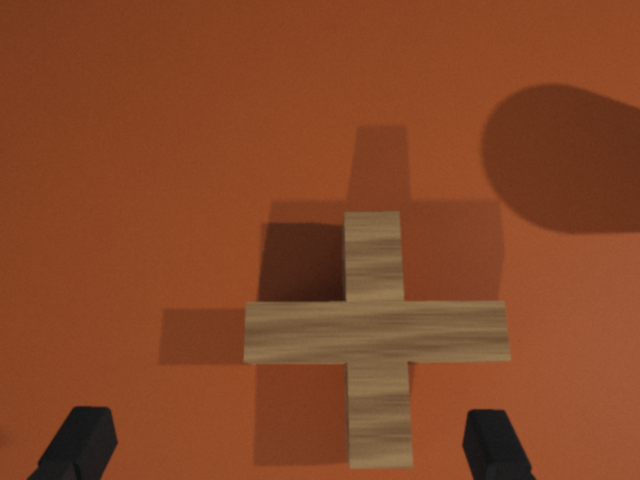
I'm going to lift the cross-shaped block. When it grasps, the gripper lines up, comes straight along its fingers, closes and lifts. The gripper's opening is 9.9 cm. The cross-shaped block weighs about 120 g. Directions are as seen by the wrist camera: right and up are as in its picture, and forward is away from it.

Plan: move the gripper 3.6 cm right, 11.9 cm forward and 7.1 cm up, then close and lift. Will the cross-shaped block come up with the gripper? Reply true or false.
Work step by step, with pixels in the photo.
Open fingertips: [278, 205] and [466, 206]
Their height above the table: 2.8 cm
Way in: clear.
The fingers overlap it by 0.9 cm from their tips.
Width at the pads: 2.8 cm
Once gripped, the pads press on it head-on.
Weight: about 120 g
Center of mass: [372, 333]
The pads can hold that.
Answer: true

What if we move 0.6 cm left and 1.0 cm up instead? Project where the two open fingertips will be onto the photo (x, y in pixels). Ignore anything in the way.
[92, 389] and [441, 391]

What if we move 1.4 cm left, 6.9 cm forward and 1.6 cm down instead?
[150, 401] and [383, 403]
